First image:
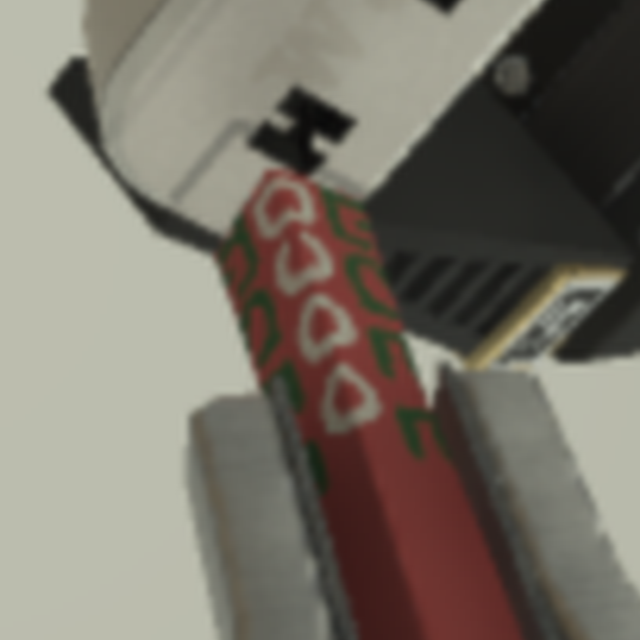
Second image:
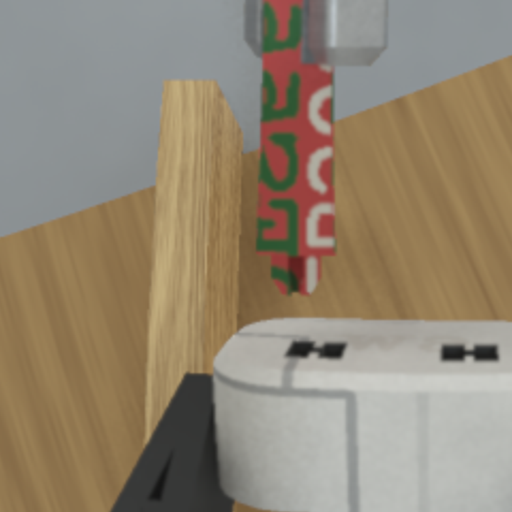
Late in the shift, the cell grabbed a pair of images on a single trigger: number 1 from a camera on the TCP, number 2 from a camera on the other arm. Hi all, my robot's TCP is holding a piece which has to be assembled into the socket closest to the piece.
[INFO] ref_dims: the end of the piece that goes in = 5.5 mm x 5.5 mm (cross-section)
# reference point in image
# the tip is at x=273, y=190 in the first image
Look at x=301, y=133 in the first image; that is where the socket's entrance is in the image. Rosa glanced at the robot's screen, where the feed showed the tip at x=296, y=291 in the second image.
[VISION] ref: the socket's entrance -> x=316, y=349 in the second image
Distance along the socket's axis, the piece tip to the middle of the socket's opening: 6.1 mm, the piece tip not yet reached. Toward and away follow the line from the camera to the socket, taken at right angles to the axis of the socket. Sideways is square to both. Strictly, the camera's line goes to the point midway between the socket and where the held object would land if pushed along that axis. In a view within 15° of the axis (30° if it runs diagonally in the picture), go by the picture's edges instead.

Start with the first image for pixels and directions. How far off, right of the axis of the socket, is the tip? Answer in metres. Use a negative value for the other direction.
-0.0032

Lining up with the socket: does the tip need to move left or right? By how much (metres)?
Right, 0.0032 m

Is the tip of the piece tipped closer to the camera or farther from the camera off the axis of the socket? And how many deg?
0°

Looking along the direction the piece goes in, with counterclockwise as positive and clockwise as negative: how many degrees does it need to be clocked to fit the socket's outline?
-8°

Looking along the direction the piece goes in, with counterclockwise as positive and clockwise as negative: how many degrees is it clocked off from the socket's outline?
8°

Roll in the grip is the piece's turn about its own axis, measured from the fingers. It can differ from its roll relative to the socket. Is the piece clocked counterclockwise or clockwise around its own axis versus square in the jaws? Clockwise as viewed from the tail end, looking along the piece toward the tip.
Clockwise
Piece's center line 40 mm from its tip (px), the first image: x=410, y=607
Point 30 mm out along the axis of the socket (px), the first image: x=392, y=404
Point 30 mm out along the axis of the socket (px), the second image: x=313, y=79
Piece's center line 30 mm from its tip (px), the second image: x=299, y=22
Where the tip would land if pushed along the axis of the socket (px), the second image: x=297, y=343
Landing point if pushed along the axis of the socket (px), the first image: x=259, y=143
